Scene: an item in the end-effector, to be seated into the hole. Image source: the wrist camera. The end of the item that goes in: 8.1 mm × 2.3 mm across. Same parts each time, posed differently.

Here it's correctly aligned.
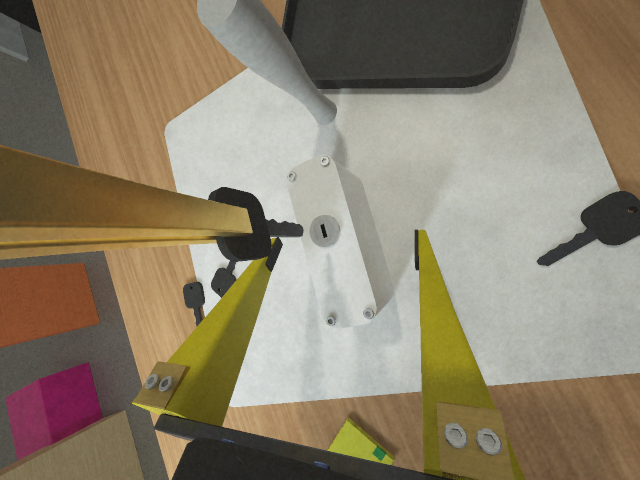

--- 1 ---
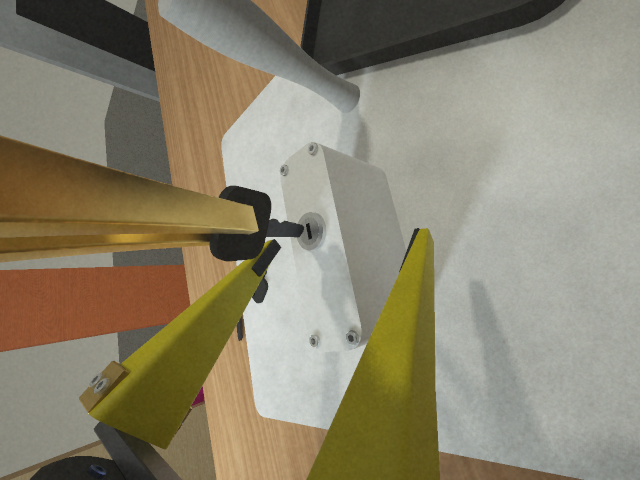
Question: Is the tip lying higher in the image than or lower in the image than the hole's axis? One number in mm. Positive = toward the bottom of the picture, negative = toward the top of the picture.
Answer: -0.8

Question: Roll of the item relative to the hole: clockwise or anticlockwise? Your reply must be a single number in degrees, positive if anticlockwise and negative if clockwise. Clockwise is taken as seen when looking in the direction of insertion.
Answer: -30

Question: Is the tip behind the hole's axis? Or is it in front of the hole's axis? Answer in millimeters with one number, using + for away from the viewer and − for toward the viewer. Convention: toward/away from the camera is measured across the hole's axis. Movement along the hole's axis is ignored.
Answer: 3.4

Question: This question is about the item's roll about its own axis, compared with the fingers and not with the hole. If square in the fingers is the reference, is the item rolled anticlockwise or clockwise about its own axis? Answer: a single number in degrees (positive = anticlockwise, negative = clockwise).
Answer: -30

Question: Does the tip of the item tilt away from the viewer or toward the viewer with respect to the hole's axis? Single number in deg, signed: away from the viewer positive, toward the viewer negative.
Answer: 20
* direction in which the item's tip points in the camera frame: [0.41, 0.00, 0.91]

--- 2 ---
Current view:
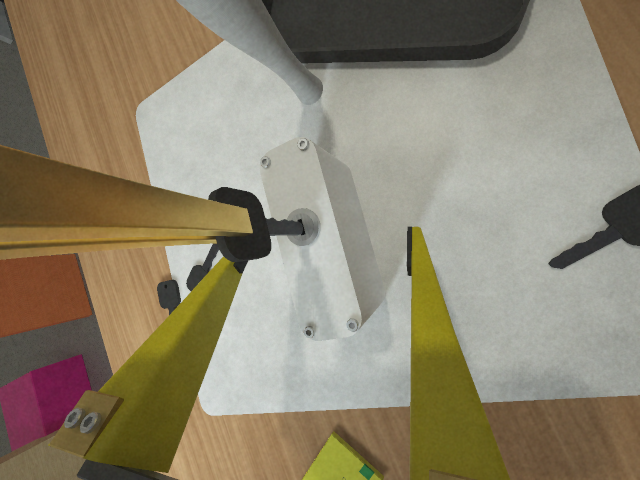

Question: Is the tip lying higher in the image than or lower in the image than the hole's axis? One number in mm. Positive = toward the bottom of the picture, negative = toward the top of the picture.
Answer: -0.1

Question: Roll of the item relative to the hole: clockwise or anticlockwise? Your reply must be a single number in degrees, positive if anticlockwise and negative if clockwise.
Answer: 0

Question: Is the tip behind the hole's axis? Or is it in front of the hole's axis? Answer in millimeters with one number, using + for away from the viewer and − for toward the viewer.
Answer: 0.0

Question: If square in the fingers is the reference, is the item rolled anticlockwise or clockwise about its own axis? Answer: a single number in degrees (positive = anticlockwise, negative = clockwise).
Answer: -1

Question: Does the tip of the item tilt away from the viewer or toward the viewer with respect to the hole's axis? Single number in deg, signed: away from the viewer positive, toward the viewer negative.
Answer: 0
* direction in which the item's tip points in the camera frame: [0.40, -0.03, 0.92]

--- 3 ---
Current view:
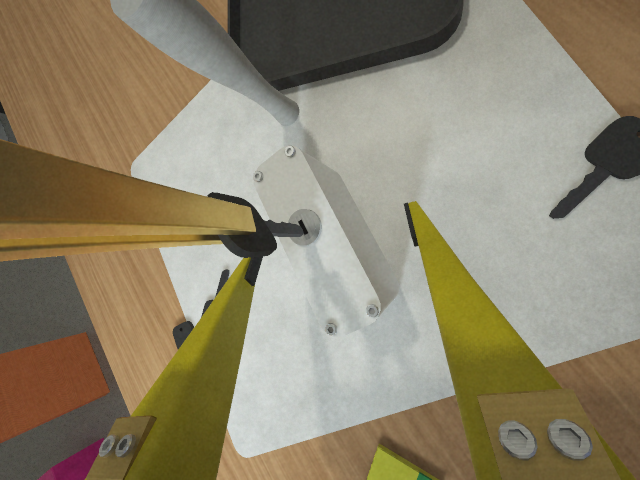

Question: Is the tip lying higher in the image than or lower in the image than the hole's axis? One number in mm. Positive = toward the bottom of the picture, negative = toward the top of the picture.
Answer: 1.3

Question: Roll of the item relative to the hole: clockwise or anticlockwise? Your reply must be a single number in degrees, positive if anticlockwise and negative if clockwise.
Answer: 8

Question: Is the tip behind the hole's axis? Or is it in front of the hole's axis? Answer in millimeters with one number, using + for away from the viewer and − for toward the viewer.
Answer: -0.9

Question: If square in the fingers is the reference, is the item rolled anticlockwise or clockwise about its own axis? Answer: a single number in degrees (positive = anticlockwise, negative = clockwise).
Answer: 20

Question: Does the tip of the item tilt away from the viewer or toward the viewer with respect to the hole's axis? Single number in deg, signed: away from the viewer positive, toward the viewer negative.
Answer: 0
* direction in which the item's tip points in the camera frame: [0.40, 0.00, 0.92]

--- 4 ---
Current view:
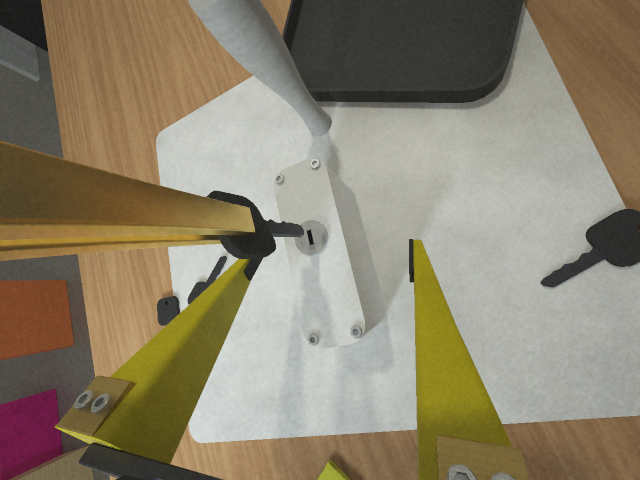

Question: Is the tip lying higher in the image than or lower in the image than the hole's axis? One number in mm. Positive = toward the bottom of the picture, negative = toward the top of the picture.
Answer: -2.6

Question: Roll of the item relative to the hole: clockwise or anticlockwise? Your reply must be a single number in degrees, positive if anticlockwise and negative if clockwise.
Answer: 16

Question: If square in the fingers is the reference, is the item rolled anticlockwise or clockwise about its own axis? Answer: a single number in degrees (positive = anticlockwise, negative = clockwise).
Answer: 16
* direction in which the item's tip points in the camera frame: [0.41, 0.00, 0.91]

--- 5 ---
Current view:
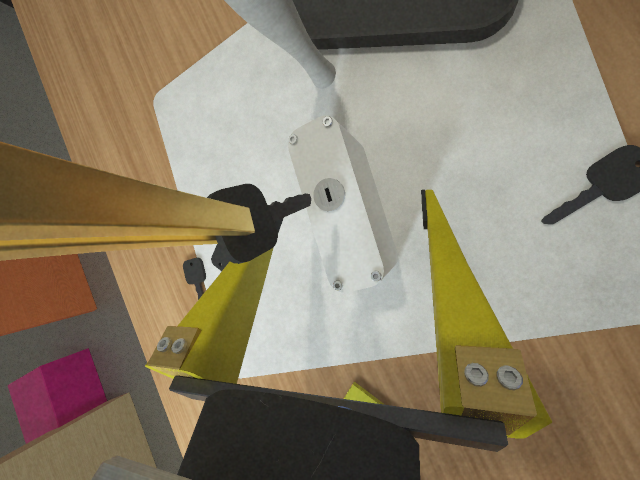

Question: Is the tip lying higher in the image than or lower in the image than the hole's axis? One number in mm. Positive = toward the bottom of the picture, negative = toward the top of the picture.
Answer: 3.2

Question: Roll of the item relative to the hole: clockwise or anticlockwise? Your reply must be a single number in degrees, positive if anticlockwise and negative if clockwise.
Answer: -3

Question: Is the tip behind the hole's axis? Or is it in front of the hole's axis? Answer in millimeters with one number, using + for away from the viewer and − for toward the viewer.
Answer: -2.0

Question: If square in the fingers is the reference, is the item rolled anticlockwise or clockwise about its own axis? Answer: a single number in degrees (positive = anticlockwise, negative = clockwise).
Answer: -2

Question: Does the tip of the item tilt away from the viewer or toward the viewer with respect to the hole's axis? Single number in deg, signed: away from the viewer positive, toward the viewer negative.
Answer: -4
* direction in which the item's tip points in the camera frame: [0.48, -0.32, 0.82]

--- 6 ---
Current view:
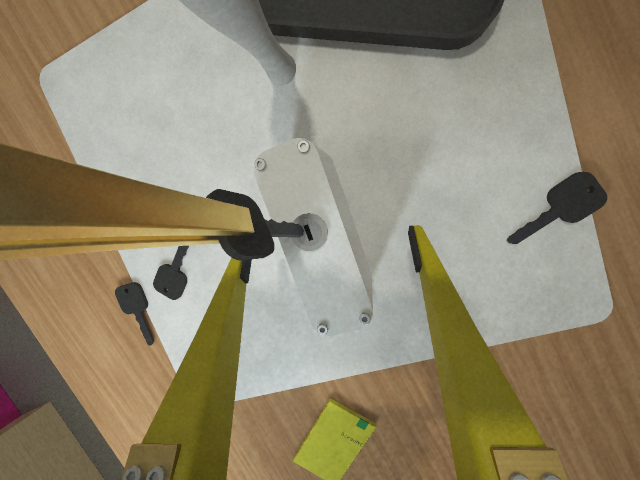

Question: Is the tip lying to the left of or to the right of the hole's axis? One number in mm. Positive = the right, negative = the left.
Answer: -3.6

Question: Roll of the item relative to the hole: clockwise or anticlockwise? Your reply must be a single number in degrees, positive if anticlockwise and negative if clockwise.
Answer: 10

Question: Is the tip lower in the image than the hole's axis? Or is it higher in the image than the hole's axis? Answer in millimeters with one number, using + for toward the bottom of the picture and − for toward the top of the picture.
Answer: -1.7

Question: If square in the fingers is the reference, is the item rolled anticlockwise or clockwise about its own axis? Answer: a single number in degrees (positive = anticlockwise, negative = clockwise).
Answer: 10

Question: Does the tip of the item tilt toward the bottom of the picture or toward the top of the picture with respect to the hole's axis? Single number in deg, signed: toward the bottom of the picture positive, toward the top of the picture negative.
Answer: 10
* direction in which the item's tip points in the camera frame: [0.41, 0.00, 0.91]

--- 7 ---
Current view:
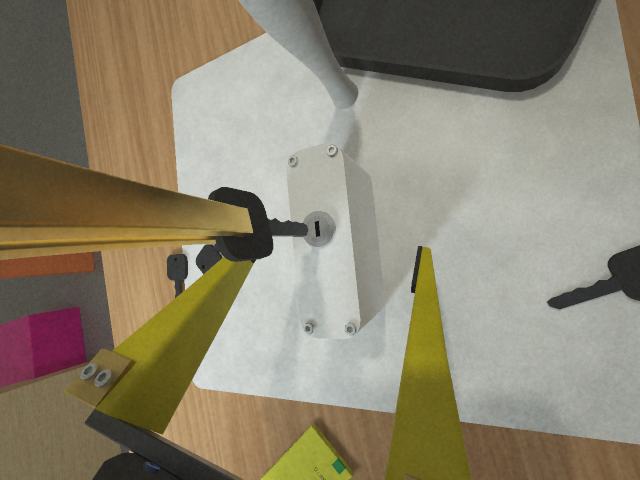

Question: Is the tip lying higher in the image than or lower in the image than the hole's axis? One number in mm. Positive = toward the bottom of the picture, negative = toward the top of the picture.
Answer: 0.5

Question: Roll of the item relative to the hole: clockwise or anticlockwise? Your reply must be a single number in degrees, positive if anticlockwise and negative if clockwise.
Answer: 10

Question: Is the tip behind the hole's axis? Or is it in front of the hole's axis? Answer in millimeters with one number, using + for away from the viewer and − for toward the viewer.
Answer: 1.6

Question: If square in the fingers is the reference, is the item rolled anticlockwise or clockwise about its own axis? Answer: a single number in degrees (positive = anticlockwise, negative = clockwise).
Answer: 0

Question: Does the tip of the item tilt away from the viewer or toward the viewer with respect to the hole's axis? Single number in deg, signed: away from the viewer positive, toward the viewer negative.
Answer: -2
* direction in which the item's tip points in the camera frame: [0.45, -0.01, 0.89]
